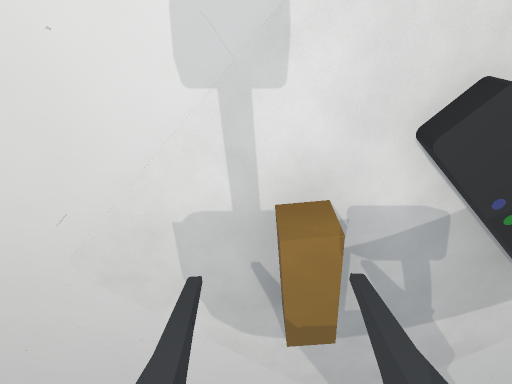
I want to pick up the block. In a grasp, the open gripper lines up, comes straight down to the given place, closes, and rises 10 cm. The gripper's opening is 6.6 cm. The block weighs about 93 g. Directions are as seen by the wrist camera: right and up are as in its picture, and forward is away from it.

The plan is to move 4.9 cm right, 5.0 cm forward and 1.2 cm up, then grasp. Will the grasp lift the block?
No

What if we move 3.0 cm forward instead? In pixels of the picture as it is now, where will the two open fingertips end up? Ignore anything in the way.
(212, 262) and (332, 260)

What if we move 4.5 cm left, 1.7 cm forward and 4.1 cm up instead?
(119, 187) and (250, 185)

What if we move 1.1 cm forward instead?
(206, 271) and (342, 269)

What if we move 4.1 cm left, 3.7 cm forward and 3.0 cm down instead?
(143, 311) and (258, 308)

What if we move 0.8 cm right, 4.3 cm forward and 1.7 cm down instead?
(228, 285) and (339, 283)

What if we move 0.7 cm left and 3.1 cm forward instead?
(199, 261) and (319, 259)
